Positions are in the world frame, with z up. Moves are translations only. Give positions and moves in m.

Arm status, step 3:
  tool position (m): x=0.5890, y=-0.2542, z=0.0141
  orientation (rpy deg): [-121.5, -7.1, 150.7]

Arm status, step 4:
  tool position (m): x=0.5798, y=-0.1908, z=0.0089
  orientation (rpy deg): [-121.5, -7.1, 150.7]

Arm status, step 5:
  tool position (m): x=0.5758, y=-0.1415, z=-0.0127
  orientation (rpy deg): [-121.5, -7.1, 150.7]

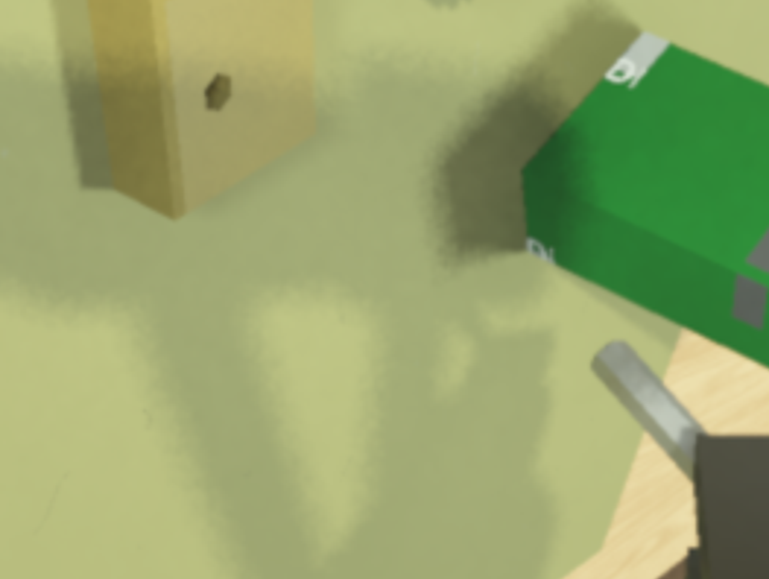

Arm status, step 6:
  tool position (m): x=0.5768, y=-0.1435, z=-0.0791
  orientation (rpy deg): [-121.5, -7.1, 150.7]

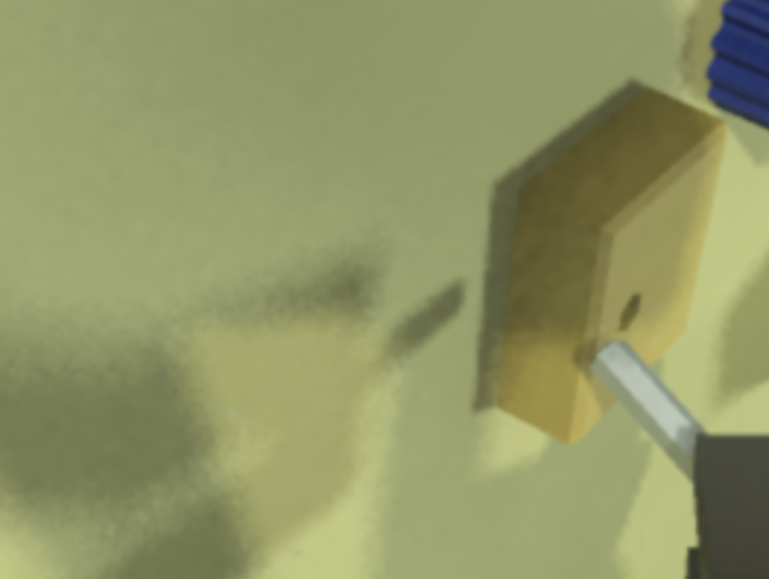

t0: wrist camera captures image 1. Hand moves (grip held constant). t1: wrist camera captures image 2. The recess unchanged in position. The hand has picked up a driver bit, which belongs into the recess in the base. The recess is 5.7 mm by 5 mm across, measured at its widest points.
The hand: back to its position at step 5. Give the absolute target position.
x=0.5758, y=-0.1415, z=-0.0127
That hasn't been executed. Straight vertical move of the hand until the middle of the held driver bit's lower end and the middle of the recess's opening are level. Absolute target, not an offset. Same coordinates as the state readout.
x=0.5768, y=-0.1435, z=-0.0825
